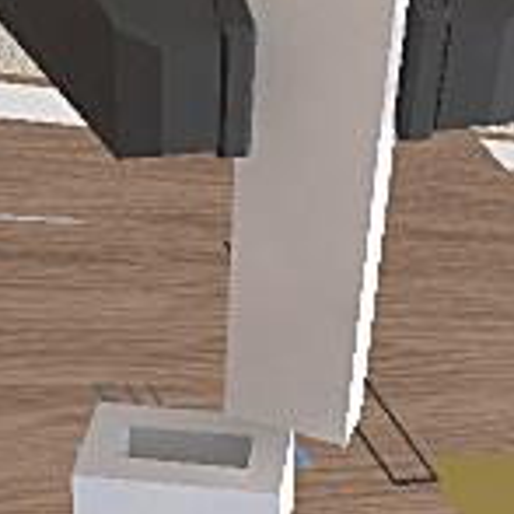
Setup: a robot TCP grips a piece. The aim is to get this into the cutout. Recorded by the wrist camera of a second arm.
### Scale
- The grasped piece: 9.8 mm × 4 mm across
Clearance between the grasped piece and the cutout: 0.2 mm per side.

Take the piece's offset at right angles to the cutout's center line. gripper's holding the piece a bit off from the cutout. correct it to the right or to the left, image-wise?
to the left
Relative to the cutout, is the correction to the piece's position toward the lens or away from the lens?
Toward the lens
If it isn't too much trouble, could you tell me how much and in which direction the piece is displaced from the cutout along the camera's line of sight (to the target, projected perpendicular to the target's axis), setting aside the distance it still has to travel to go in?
1.5 mm away from the camera
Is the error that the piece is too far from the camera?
Yes
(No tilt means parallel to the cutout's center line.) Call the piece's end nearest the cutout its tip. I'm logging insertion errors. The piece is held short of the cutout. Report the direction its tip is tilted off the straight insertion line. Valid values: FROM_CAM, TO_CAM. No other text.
FROM_CAM
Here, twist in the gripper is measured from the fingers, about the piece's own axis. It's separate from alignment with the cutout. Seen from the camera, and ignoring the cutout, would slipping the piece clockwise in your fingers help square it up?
No
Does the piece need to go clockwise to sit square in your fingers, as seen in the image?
No
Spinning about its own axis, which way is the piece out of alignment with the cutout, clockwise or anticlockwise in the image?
It's out clockwise.
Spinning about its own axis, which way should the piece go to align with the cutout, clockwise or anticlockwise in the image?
It should go anticlockwise.
